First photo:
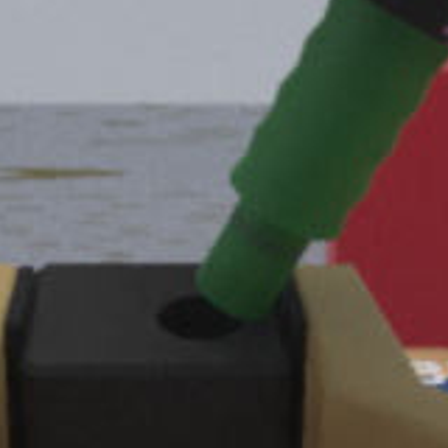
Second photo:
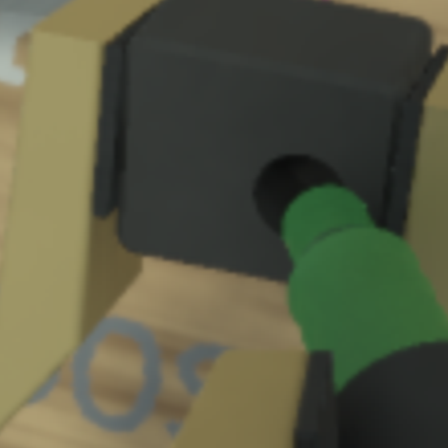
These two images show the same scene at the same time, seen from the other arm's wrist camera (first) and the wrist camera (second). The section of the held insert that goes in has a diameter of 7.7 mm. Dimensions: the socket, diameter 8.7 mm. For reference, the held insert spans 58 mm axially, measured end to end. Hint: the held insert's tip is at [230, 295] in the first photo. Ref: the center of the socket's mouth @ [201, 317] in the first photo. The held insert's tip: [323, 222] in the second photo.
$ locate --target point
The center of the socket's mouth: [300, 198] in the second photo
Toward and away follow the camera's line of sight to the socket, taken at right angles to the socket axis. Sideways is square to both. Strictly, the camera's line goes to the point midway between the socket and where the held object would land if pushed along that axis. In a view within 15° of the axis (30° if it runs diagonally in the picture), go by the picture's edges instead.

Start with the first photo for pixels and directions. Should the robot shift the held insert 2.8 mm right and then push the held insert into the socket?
No. That move goes the wrong way. Swing the held insert's back end 26 deg left, pivoting on its tip. Shift the held insert 2.8 mm left. Then guide it straight in.
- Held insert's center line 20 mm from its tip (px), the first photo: [333, 121]
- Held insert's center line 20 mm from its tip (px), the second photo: [382, 345]
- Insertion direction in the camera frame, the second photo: [0.14, -0.52, 0.85]
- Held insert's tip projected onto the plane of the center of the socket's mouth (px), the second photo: [329, 209]
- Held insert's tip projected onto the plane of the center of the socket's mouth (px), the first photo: [229, 319]
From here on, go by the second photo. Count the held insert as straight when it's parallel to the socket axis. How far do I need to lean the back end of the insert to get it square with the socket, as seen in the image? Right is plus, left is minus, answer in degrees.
-25°
